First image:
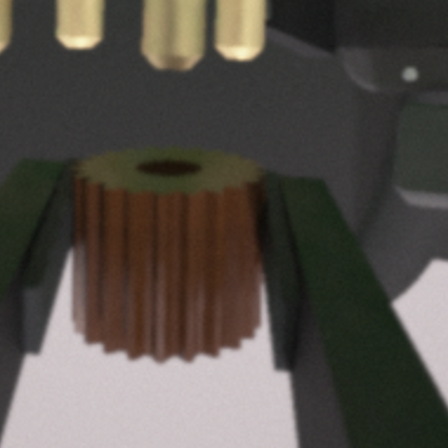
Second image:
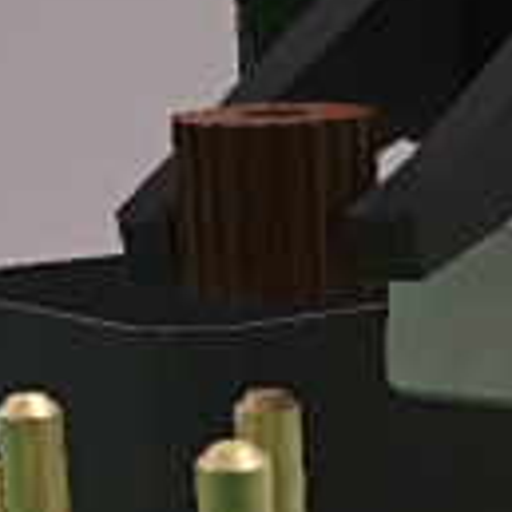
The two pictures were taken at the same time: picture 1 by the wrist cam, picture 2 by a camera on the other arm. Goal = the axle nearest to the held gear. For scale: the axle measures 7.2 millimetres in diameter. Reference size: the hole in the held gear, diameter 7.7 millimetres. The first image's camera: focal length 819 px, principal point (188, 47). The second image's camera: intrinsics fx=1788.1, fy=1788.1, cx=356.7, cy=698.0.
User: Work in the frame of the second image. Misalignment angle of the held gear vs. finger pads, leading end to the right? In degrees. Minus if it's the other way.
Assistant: -3
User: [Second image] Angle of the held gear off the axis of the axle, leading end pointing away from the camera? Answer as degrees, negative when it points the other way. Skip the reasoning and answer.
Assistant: 3
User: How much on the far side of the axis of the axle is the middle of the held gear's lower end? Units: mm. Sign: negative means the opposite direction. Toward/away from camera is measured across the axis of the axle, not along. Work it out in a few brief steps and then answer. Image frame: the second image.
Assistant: The second image: leading end at (281, 283), axle at (266, 391)
The first image: leading end at (169, 167), axle at (172, 67)
Let g be the gap along the axis, d the offset away from the second image's camera, and s the offset to the right in the second image
s ≈ 2.3 mm
In the second image it looks 11.7 mm out along the axis: 0.98 g + 0.18 d = 11.7
In the first image it looks 0.1 mm across the axis (right is positive): -0.48 d + 0.88 s = 0.1
Solving: g = 11.2 mm, d = 4.0 mm
So: 4.0
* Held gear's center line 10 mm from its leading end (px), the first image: (167, 252)
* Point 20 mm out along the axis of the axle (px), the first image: (165, 232)
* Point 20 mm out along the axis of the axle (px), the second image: (256, 204)
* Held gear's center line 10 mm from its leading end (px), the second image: (277, 190)
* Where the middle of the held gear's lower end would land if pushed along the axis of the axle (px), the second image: (286, 384)
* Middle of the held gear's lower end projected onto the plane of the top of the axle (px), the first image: (173, 70)
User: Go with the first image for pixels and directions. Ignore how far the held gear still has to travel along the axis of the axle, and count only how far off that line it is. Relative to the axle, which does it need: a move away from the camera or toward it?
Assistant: away
